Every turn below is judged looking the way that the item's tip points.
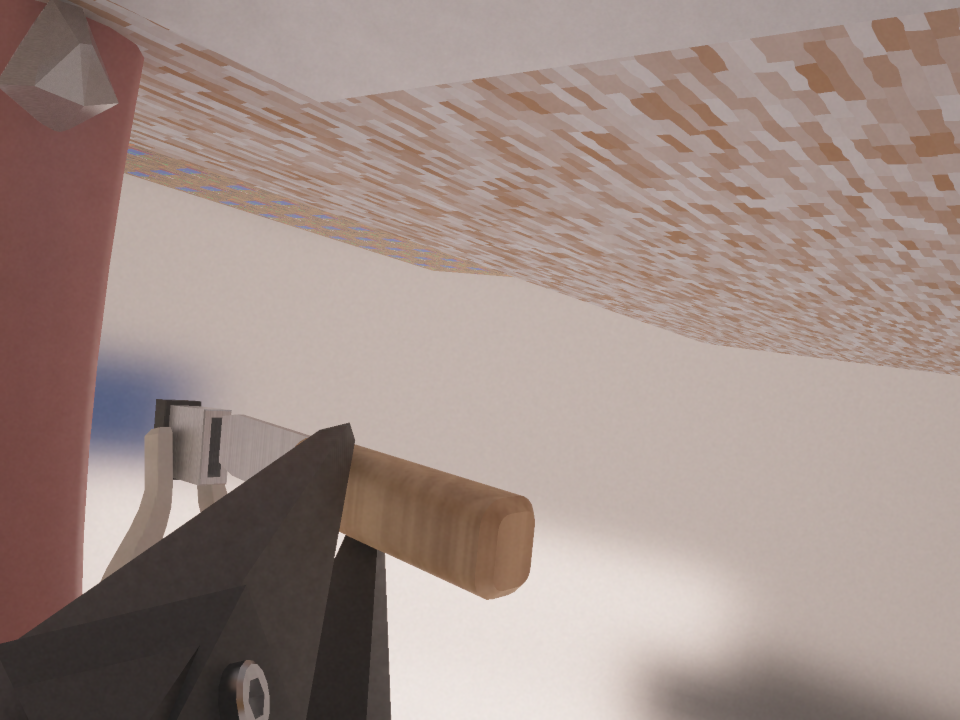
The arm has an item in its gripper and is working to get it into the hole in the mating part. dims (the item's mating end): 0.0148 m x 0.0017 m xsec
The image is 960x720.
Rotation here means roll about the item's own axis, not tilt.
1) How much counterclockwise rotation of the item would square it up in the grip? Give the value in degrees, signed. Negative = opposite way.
22
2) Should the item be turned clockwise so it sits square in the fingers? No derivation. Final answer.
No
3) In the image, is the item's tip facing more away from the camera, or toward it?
Away
